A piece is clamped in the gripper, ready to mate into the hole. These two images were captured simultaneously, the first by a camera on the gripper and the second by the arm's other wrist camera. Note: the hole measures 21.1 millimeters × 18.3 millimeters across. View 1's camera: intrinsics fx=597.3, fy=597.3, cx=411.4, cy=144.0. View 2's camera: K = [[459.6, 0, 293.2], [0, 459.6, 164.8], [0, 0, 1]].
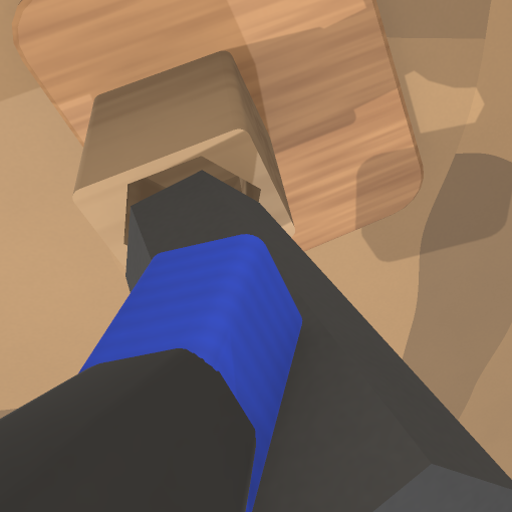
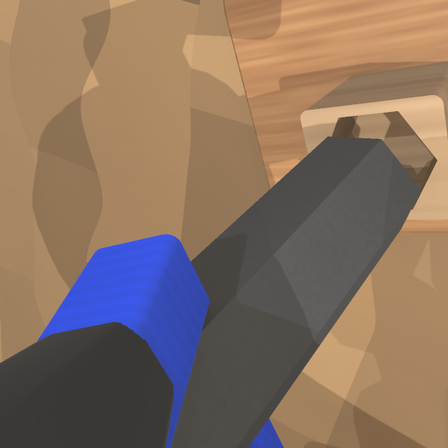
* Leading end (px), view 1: (195,237)
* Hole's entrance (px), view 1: (193,216)
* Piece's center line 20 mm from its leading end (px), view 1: (234,306)
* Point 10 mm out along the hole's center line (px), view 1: (195,260)
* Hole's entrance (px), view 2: (375,164)
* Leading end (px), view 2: (364,182)
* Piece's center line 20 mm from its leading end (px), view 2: (296,261)
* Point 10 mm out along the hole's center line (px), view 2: (360,187)
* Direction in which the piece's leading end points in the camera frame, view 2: [0.57, -0.52, 0.63]
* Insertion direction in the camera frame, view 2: [0.39, -0.38, 0.84]
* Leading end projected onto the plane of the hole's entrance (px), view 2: (374,168)
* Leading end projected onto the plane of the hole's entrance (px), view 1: (193,211)
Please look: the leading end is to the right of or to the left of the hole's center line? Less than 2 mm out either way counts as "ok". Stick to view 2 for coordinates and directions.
ok
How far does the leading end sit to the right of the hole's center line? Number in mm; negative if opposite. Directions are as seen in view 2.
0
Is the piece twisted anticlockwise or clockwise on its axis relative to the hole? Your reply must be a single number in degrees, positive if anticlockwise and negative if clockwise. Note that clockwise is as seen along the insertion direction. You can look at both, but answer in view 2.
-1
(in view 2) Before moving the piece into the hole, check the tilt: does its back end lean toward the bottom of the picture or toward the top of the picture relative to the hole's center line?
Down
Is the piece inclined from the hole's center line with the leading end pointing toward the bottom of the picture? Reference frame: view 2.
No
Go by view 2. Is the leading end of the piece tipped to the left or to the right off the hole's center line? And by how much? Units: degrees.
Right, 13°
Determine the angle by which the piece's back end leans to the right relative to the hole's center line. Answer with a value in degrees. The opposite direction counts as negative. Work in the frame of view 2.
-13
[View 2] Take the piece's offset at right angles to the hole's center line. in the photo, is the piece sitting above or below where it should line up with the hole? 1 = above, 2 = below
2
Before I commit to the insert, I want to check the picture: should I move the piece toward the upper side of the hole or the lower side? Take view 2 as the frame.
Move it toward the upper side in the picture.
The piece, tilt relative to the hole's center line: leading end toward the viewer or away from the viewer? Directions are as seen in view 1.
Away
